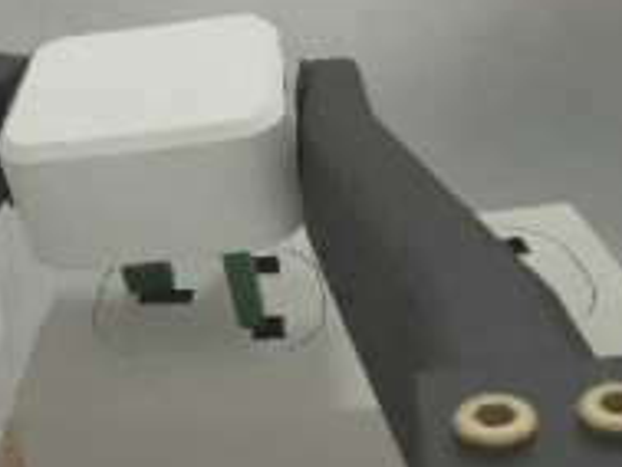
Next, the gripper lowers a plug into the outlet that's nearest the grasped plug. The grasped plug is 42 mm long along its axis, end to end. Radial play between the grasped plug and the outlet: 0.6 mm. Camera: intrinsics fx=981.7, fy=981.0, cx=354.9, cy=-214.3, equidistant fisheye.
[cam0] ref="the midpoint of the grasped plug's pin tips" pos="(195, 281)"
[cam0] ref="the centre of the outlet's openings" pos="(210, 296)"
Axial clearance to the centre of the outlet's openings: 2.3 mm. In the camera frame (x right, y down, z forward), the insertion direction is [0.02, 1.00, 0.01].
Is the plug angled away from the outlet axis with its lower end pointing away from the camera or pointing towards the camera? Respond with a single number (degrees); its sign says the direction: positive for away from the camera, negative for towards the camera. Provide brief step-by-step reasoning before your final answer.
If it were straight, the plug would be seen about 61° from end-on
It's seen about 51° from end-on
Its rear end leans 61 - 51 = 10° towards the camera, so its lower end points away from the camera
Answer: 10
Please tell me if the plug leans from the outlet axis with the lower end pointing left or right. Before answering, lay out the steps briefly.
Lower end at (195, 281)
30 mm back along its center line: (157, 138)
If it were straight, that would be at (183, 121)
The difference has a component of 26.8 px left
At about 6.29 px/mm, that's 26.8 / 6.29 = 4.3 mm
Its rear end leans asin(4.3 / 30) = 8° that way, so its lower end points right
Answer: right
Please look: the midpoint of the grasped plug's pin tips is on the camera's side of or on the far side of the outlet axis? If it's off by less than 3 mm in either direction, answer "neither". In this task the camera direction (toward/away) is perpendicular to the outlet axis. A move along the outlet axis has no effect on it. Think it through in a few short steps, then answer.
Lower end at (195, 281), outlet at (210, 296)
Gap along the axis ≈ 2.3 mm
Pushed straight in, it lands at (196, 293)
Its miss has a component of 3.9 px away from the camera
Scale that way ≈ 2.81 px/mm
Offset = 3.9 / 2.81 = 1.4 mm
Answer: neither
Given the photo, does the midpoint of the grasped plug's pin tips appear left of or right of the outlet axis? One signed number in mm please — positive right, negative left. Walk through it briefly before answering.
Lower end at (195, 281), outlet at (210, 296)
Gap along the axis ≈ 2.3 mm
Pushed straight in, it lands at (196, 293)
Its miss has a component of 13.3 px left
Scale that way ≈ 5.88 px/mm
Offset = 13.3 / 5.88 = 2.3 mm
Answer: -2.3
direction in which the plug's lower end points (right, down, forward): [0.12, 0.97, 0.21]
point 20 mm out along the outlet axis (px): (202, 192)
